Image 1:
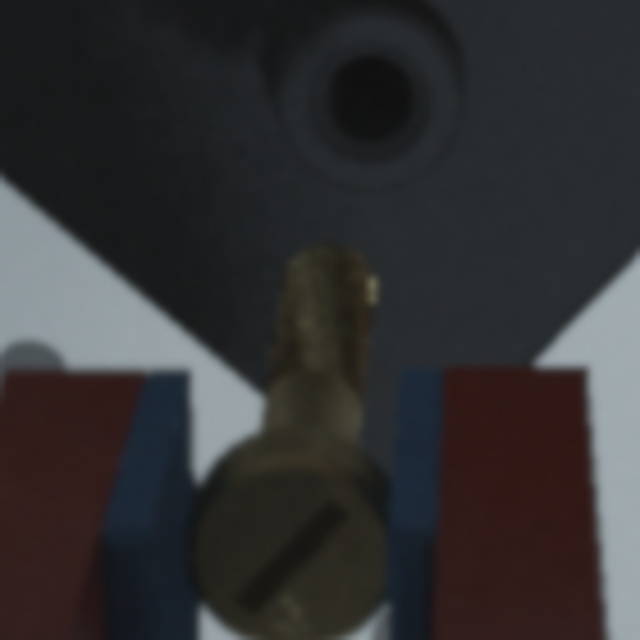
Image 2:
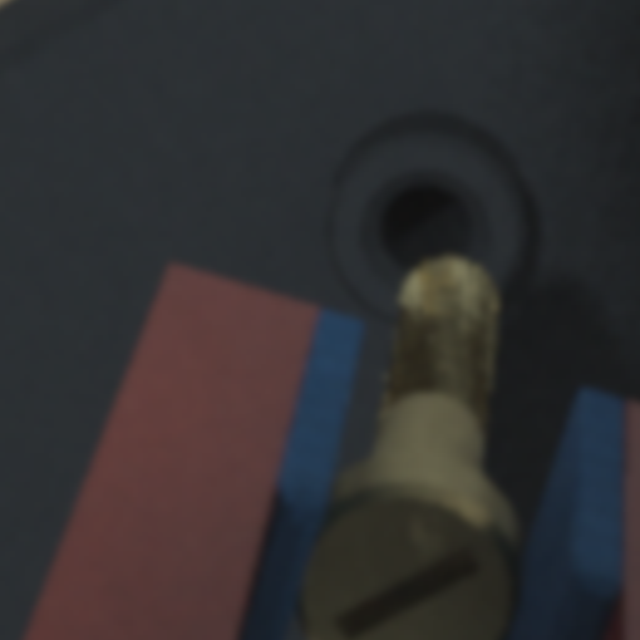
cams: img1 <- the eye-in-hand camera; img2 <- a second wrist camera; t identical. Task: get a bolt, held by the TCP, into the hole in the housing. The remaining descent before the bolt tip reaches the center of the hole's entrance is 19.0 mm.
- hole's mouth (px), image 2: (425, 234)

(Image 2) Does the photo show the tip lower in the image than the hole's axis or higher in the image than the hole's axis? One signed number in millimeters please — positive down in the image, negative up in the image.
-2

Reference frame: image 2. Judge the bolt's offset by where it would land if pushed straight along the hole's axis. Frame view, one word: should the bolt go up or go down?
down
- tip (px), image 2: (450, 303)
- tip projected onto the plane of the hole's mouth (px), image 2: (466, 188)
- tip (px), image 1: (329, 285)
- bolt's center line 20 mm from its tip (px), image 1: (307, 443)
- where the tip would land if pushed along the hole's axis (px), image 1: (346, 156)

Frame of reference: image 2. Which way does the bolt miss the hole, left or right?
right

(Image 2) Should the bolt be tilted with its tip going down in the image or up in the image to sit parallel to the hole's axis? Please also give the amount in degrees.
2° down
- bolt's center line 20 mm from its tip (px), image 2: (424, 471)
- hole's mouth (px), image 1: (369, 103)
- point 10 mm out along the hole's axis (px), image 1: (362, 165)
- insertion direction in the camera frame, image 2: [0.04, -0.39, 0.92]

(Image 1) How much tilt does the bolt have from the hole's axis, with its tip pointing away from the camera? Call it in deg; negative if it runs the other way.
2

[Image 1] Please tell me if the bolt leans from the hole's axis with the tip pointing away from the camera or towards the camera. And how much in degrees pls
2° away
